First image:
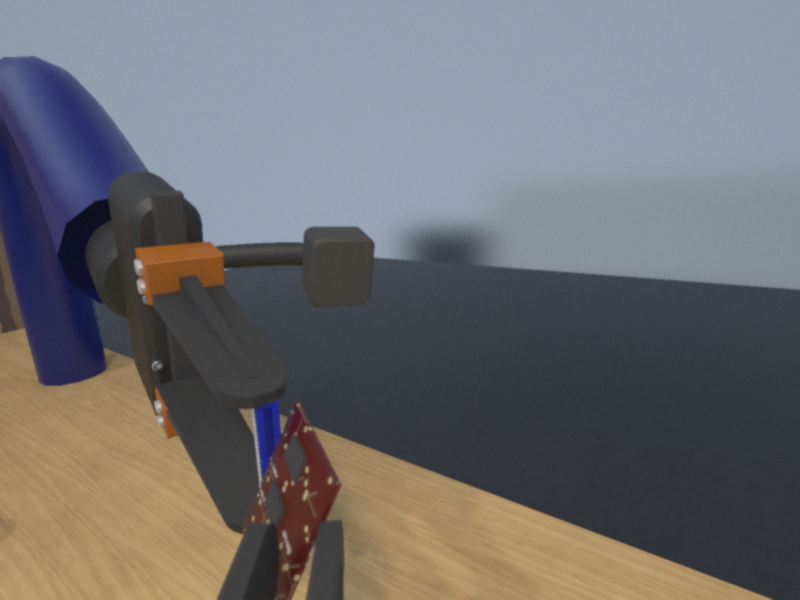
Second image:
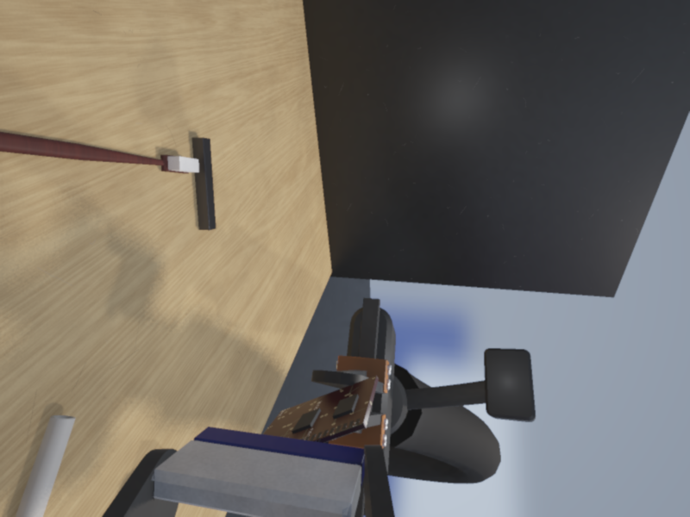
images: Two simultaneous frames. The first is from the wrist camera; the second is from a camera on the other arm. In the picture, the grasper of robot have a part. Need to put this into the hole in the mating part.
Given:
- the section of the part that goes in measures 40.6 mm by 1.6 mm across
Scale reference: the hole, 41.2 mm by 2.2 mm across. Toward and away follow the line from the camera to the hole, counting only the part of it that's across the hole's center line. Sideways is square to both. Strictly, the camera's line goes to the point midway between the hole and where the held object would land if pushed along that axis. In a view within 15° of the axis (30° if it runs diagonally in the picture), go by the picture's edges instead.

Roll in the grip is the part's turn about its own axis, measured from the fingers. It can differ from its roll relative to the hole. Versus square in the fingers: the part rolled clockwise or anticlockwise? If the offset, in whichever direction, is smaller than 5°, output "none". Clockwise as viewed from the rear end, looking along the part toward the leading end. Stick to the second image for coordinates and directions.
clockwise
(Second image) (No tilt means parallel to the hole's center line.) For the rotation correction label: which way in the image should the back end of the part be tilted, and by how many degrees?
Right, 2°
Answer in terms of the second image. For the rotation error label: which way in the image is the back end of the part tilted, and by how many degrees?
Left, 2°
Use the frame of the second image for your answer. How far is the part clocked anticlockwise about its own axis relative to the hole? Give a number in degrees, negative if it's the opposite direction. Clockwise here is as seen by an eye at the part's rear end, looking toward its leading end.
-26
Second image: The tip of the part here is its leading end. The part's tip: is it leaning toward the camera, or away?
away
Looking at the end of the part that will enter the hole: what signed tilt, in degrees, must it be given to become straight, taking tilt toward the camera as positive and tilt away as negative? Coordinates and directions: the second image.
2°
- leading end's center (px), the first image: (270, 464)
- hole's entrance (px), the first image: (273, 470)
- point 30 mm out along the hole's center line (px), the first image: (291, 546)
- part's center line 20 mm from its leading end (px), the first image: (284, 511)
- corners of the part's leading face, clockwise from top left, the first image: (294, 401), (299, 402), (247, 524), (242, 524)
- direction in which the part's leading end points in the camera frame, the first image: [-0.43, -0.26, 0.86]
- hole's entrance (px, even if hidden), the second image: (283, 448)
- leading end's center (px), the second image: (298, 449)
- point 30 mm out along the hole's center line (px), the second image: (312, 406)
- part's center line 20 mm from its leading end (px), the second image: (316, 416)
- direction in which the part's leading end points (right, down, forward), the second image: [-0.18, 0.03, -0.98]
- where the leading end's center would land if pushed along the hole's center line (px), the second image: (295, 452)
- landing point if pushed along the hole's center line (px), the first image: (269, 460)
